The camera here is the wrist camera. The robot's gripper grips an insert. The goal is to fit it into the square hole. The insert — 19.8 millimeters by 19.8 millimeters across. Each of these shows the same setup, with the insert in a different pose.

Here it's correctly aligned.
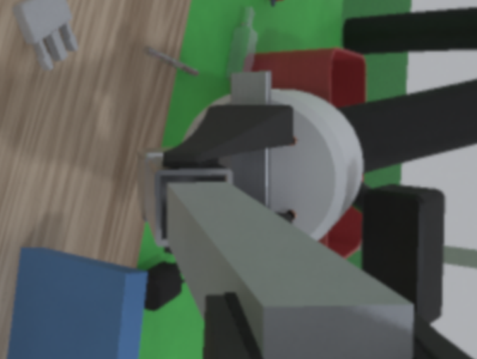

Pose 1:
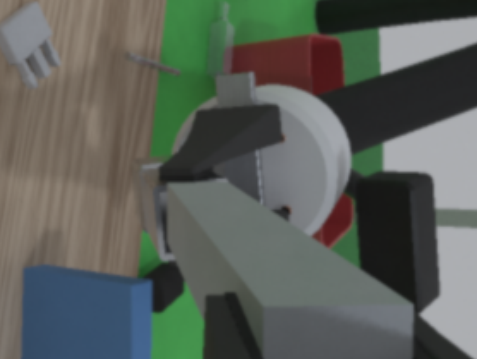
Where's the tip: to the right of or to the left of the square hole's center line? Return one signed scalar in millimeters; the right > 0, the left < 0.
-0.9

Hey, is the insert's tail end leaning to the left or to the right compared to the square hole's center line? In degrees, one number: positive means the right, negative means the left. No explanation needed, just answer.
-2

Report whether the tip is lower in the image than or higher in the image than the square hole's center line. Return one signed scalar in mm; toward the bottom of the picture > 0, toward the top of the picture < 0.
-4.7
